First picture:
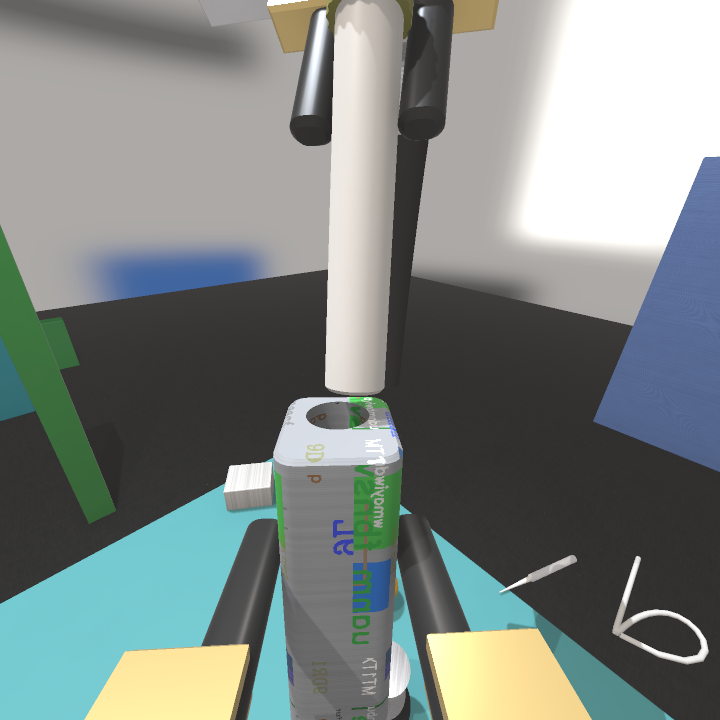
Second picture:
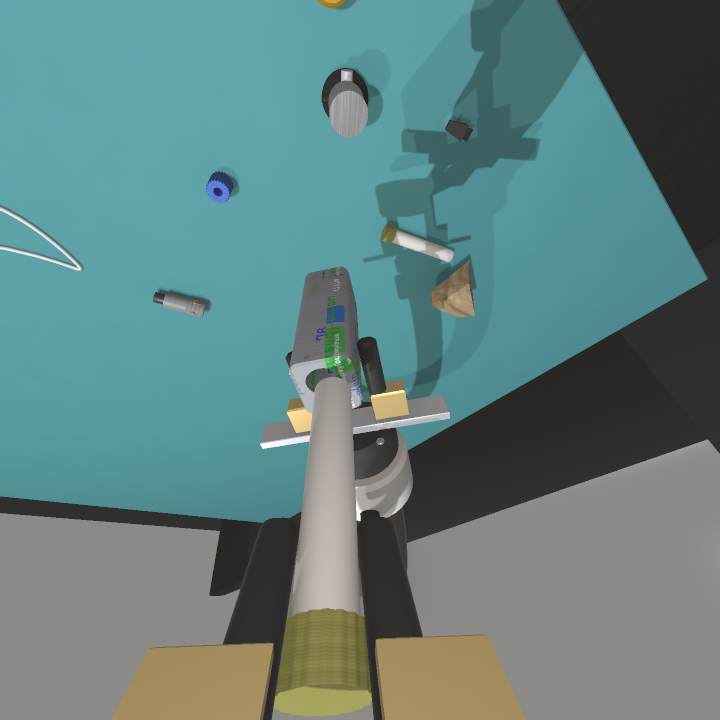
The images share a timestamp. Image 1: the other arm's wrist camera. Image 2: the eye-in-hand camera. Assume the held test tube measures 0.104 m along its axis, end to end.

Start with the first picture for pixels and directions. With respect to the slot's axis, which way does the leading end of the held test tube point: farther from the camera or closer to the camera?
closer
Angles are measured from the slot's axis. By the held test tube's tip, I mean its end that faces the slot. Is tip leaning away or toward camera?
toward
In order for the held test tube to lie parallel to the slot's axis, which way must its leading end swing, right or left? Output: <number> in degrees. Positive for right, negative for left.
2
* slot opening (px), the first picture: [337, 414]
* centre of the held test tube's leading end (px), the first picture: [354, 388]
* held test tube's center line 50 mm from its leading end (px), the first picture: [362, 201]
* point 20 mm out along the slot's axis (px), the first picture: [337, 346]
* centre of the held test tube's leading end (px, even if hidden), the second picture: [333, 390]
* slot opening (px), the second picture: [324, 382]
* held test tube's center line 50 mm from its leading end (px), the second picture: [330, 480]
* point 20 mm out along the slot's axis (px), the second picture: [322, 414]
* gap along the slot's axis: 7.5 mm
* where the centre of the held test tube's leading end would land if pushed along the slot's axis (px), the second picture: [333, 379]
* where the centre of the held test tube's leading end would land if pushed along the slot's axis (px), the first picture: [354, 413]
